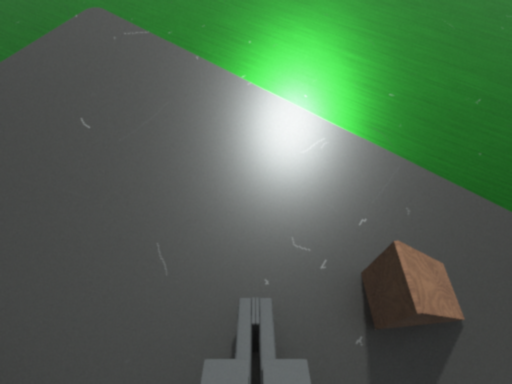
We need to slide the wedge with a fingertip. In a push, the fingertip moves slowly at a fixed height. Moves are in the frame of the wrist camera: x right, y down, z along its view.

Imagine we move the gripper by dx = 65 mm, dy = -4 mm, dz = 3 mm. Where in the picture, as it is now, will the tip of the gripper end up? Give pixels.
(380, 300)

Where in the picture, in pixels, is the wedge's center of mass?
(410, 289)

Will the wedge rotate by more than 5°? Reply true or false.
false

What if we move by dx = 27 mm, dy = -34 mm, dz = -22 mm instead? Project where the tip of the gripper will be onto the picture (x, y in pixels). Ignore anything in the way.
(317, 252)

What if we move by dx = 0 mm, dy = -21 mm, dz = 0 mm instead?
(255, 268)
